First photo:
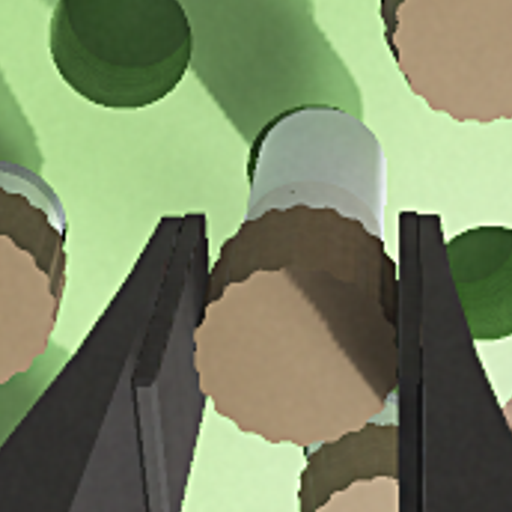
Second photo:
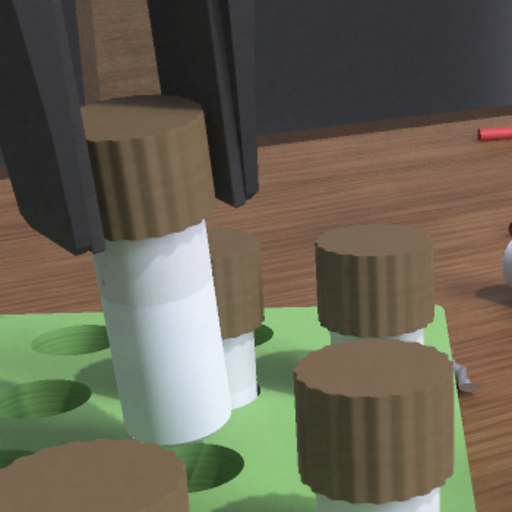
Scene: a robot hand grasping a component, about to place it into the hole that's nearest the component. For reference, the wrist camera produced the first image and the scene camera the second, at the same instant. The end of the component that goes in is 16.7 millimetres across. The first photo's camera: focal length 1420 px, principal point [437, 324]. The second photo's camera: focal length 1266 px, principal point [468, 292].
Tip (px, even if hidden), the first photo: [322, 165]
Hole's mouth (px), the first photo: [314, 169]
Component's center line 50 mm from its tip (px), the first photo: [297, 356]
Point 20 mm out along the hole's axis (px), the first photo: [324, 219]
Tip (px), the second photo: [179, 421]
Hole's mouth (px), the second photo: [186, 467]
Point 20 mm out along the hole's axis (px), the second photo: [177, 349]
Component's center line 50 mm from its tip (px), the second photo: [129, 120]
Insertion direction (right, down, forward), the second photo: [0.00, 0.95, 0.31]
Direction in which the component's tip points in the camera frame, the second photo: [0.04, 0.90, 0.44]
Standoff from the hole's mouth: 0.7 cm
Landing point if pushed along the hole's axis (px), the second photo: [182, 460]
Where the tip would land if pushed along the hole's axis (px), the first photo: [319, 150]
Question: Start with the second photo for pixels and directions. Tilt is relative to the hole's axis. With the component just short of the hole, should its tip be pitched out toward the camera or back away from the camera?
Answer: Out toward the camera
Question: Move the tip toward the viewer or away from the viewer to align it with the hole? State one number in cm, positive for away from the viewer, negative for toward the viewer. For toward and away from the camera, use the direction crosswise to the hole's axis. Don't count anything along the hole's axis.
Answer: -0.3
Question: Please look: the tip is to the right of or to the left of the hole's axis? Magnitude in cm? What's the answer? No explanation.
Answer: Left, 0.1 cm
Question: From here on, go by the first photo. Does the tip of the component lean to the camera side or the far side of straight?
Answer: It leans to the camera side, by 3°.
